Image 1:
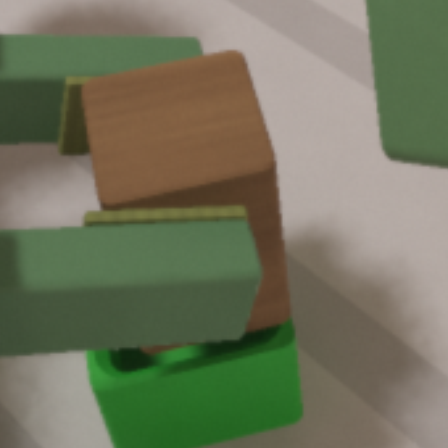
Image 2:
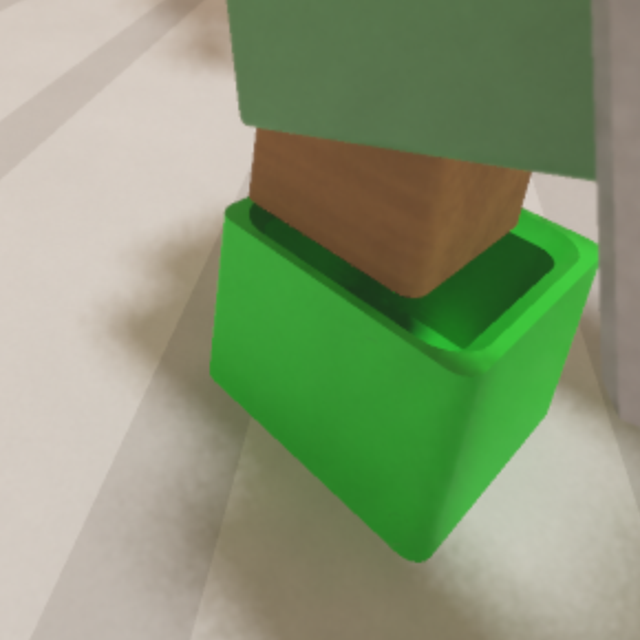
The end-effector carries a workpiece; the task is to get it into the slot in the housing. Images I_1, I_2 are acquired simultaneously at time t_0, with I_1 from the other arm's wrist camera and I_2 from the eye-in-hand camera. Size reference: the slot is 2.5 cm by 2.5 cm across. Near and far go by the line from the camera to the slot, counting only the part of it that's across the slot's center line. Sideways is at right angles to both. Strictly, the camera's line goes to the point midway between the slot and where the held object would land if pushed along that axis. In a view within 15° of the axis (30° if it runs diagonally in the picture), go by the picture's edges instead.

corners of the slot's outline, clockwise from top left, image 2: (255, 214), (381, 154), (568, 244), (455, 345)
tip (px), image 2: (380, 210)
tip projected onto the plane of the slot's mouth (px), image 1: (205, 278)
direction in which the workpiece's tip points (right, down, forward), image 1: [0.06, 0.71, 0.70]
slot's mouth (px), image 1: (178, 283)
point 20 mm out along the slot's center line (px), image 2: (445, 66)
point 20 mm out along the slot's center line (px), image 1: (160, 204)
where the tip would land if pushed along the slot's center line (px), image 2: (380, 211)
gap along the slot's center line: 0.1 mm
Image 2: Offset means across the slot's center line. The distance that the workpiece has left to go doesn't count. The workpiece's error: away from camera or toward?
Away from the camera.
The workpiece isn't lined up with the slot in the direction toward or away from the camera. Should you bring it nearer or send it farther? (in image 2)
Nearer
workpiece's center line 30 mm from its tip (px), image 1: (180, 153)
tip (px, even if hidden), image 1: (204, 277)
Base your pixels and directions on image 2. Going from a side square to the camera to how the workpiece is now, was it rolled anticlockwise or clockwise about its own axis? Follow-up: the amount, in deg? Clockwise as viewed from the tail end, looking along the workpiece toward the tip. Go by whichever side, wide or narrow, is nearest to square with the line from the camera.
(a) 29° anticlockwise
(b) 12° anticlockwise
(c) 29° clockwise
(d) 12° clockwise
c
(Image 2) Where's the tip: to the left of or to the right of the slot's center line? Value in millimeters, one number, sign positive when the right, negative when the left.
-3.7
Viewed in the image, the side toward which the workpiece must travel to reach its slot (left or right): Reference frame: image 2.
Right
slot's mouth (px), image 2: (410, 229)
